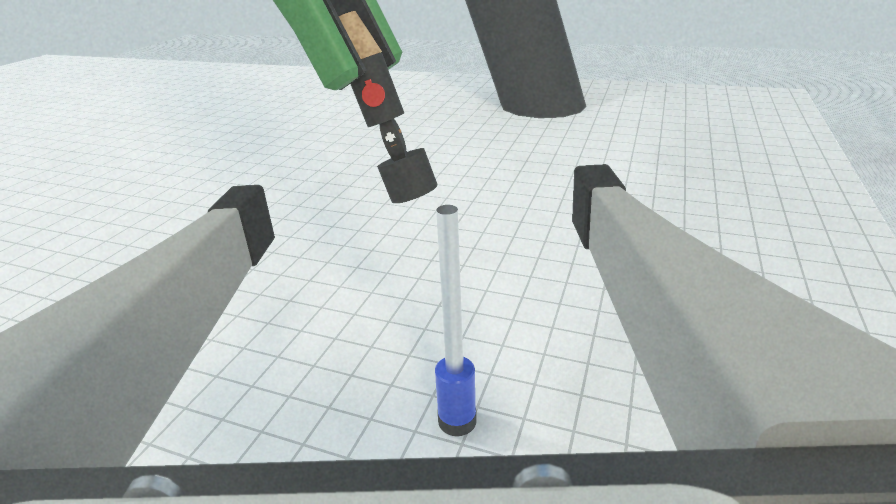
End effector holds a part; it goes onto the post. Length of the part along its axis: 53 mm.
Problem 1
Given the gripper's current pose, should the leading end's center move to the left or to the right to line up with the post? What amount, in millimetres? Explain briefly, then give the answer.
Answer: Leading end at (414, 193), post at (446, 209)
Gap along the axis ≈ 2.8 mm
Pushed straight on, it lands at (415, 202)
Its miss has a component of 30.9 px to the left
Scale that way ≈ 3.35 px/mm
Offset = 30.9 / 3.35 = 9.2 mm
=> 9.2 mm right

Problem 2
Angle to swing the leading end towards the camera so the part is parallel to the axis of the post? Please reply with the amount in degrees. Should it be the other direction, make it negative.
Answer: -14

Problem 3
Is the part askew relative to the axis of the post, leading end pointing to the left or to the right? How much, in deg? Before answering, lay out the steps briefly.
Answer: Leading end at (414, 193)
50 mm back along its center line: (349, 24)
If it were straight, that would be at (400, 14)
The difference has a component of 55.0 px to the left
At about 3.82 px/mm, that's 55.0 / 3.82 = 14.4 mm
Its rear end leans asin(14.4 / 50) = 17° that way, so its leading end points to the right
=> 17° right

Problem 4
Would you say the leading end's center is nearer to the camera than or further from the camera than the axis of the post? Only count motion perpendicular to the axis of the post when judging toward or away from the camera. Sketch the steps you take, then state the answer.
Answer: Leading end at (414, 193), post at (446, 209)
Gap along the axis ≈ 2.8 mm
Pushed straight on, it lands at (415, 202)
Its miss has a component of 9.5 px further from the camera
Scale that way ≈ 1.54 px/mm
Offset = 9.5 / 1.54 = 6.2 mm
=> Further

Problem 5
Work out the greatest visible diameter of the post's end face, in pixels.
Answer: 22

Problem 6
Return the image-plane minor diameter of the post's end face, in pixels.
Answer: 10

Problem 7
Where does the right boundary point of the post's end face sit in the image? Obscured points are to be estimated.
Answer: (457, 208)

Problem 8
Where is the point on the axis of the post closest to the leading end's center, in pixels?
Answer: (446, 201)
